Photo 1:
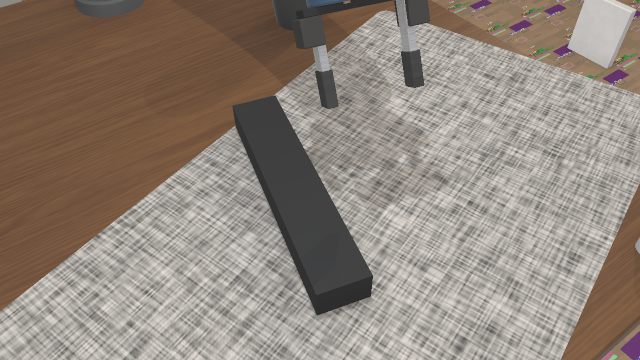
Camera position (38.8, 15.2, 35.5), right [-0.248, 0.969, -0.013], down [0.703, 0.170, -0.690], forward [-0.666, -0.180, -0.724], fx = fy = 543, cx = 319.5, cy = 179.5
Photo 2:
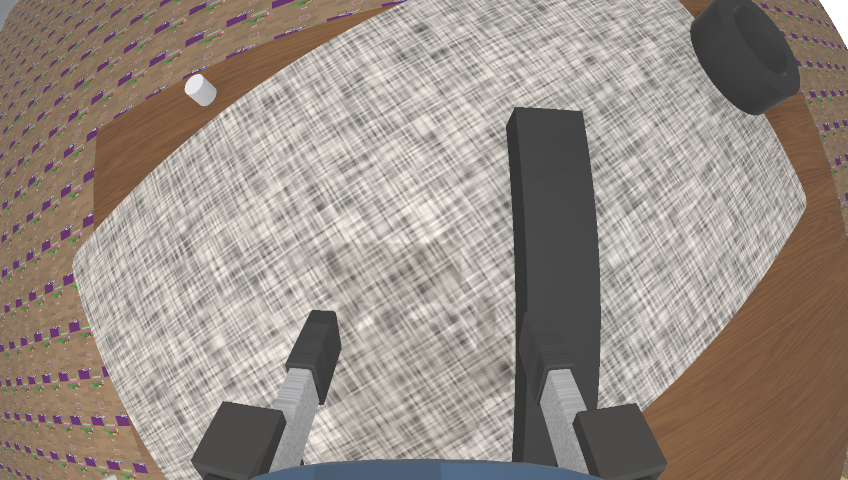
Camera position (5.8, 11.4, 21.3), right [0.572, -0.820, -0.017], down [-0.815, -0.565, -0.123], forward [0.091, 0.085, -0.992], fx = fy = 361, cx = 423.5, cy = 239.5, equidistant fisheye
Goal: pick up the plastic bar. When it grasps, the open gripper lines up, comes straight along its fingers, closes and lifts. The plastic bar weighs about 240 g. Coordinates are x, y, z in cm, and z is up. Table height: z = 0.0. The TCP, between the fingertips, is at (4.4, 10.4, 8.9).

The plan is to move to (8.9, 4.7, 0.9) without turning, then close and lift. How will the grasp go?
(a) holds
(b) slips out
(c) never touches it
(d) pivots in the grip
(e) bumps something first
a

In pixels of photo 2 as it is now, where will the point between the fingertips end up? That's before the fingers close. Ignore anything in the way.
(554, 303)

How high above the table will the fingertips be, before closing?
0.9 cm

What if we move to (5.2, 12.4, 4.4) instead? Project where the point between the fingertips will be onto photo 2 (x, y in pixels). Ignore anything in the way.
(406, 281)

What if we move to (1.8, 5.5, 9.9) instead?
(503, 470)

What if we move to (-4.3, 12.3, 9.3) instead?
(262, 473)

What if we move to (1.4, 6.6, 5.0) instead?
(459, 416)

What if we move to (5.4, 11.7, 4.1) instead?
(419, 288)

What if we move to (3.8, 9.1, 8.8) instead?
(449, 367)

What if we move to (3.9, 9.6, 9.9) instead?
(442, 364)
